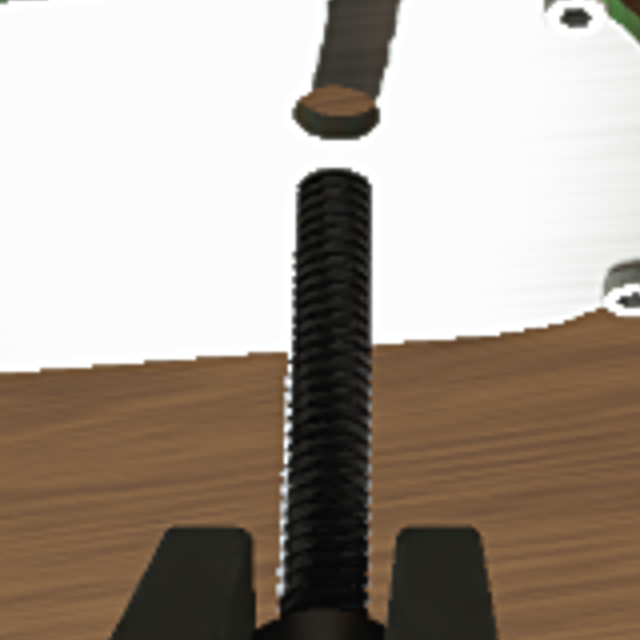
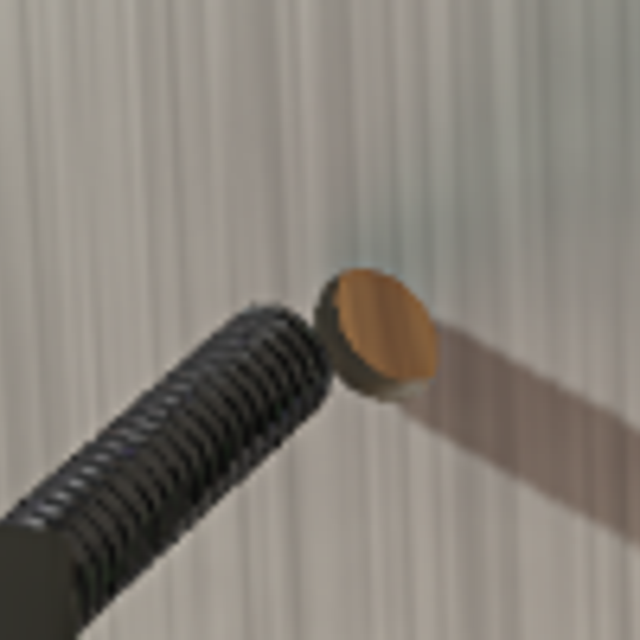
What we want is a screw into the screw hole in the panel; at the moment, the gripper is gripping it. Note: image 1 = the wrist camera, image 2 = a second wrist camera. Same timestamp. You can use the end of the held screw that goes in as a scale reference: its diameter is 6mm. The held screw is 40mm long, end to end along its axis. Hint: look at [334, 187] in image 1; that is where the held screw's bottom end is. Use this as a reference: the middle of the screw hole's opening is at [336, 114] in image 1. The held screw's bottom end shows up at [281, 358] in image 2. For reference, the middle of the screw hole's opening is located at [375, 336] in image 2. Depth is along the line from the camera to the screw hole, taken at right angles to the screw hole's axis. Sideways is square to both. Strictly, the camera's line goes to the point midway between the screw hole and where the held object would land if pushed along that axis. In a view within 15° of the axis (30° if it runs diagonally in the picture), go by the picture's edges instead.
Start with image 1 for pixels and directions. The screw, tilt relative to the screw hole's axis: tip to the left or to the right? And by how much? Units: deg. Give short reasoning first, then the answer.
Tip at [334, 187]
30 mm back along its center line: [324, 573]
If it were straight, that would be at [305, 571]
The difference has a component of 19.7 px to the right
At about 15.52 px/mm, that's 19.7 / 15.52 = 1.3 mm
Its tail end leans asin(1.3 / 30) = 2° that way, so its tip points to the left
Answer: 2° left

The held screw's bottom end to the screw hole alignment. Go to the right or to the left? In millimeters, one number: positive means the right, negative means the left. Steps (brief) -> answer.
Tip at [334, 187], screw hole at [336, 114]
Gap along the axis ≈ 4.7 mm
Pushed straight in, it lands at [338, 136]
Its miss has a component of 3.8 px to the right
Scale that way ≈ 13.34 px/mm
Offset = 3.8 / 13.34 = 0.3 mm
Answer: -0.3

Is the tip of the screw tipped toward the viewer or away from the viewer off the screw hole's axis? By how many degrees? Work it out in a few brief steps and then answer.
Tip at [334, 187]
30 mm back along its center line: [324, 573]
If it were straight, that would be at [305, 571]
The difference has a component of 2.3 px away from the viewer
At about 7.39 px/mm, that's 2.3 / 7.39 = 0.3 mm
Its tail end leans asin(0.3 / 30) = 1° that way, so its tip points toward the viewer
Answer: 1° toward

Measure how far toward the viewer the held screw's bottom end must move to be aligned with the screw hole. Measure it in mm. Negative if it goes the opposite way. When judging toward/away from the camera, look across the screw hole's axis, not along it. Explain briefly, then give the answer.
Image 1: tip at [334, 187], screw hole at [336, 114]
Image 2: tip at [281, 358], screw hole at [375, 336]
Let g be the gap along the axis, d the offset away from image 1's camera, and s the offset to the right in image 1
s ≈ 0.3 mm
In image 1 it looks 5.3 mm out along the axis: 0.79 g + 0.61 d = 5.3
In image 2 it looks -2.1 mm across the axis (down is positive): -0.86 d + 0.51 s = -2.1
Solving: g = 4.7 mm, d = 2.6 mm
Answer: 2.6
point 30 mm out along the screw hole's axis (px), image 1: [307, 483]
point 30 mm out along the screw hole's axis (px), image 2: [45, 631]
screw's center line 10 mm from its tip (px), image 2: [172, 456]
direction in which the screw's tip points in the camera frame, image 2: [0.50, -0.21, 0.84]
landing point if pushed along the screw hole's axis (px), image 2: [326, 318]
